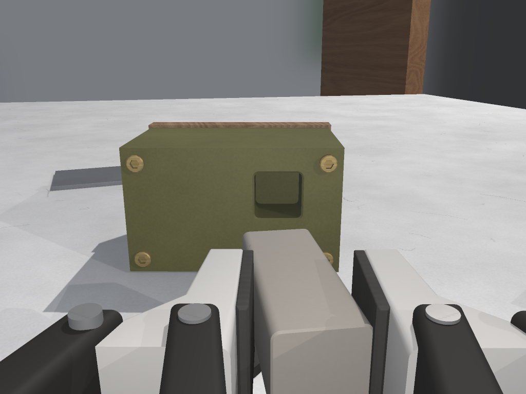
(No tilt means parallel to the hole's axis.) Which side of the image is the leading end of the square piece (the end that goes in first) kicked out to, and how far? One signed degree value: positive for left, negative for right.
9°
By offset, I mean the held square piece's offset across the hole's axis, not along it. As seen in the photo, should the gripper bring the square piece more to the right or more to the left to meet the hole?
It should bring it more to the right.
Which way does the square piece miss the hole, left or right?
left
